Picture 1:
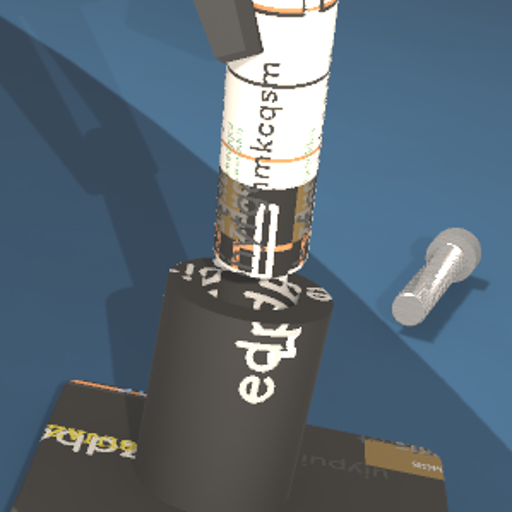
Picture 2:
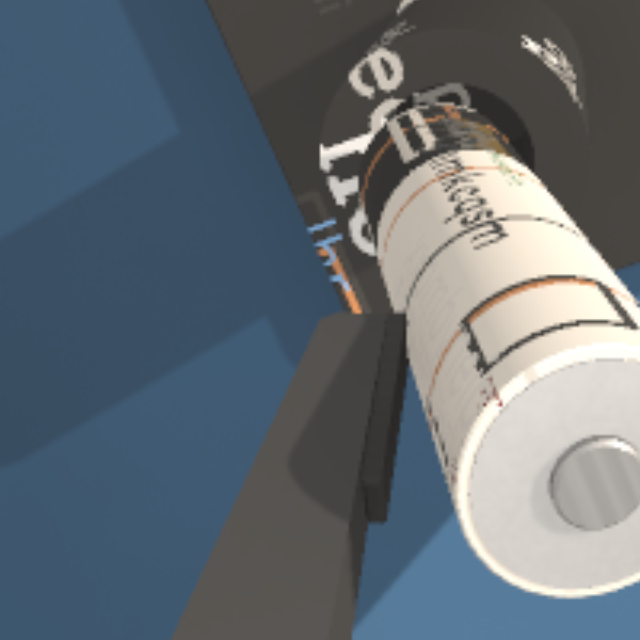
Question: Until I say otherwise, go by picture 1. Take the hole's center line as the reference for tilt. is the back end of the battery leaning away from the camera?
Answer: no
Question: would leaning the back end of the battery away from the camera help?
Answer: yes
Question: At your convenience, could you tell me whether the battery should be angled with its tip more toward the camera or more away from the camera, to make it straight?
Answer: Toward
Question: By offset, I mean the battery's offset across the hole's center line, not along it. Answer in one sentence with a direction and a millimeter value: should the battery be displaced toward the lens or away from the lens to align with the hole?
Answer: It should be displaced 1.3 mm toward the lens.
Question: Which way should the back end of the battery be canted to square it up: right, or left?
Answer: It should be canted right.
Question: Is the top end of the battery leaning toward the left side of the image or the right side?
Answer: Left side
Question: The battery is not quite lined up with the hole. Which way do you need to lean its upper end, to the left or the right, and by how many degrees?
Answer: To the right, 5°
